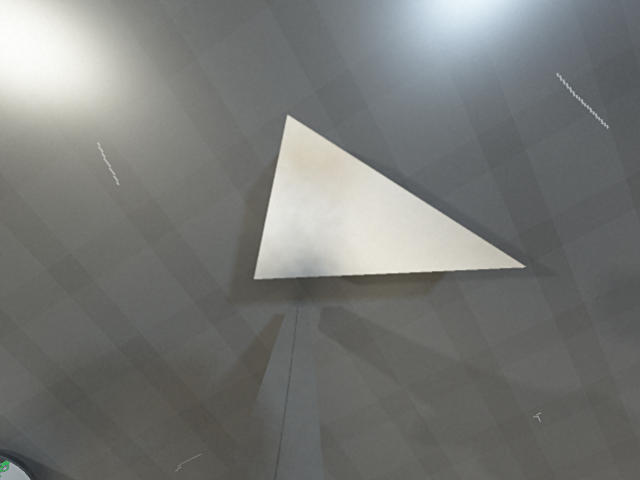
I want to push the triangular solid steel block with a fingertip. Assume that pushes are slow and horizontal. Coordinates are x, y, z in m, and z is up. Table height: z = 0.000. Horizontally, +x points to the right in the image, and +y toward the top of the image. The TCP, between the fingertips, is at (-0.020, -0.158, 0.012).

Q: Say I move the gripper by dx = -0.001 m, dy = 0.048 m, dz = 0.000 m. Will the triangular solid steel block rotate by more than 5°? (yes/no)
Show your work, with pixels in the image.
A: The push goes from (298, 317) to (294, 217).
In the image, it goes mostly up.
The center of mass is at (352, 215).
The push's line passes left of the center of mass.
Pushing up, left of the center of mass, turns it clockwise.
Answer: yes
